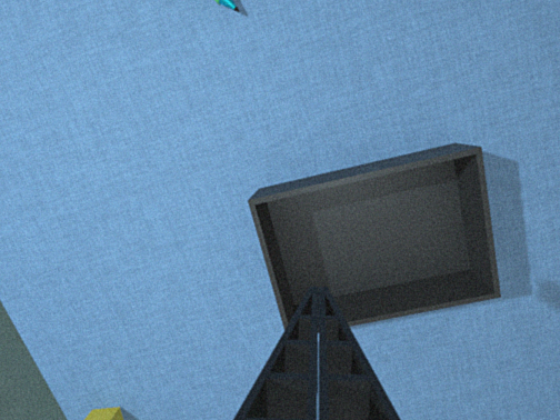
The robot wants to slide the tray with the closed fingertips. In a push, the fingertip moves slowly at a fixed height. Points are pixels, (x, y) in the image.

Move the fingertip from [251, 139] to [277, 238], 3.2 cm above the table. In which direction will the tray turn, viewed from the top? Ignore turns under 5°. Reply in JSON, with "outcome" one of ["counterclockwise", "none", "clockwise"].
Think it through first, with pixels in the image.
In the image, it goes mostly down.
The center of mass is at [370, 236]. Projected to the push's height, it's at [374, 244].
The push's line passes left of the center of mass.
Pushing down, left of the center of mass, turns it counterclockwise.
Answer: {"outcome": "counterclockwise"}
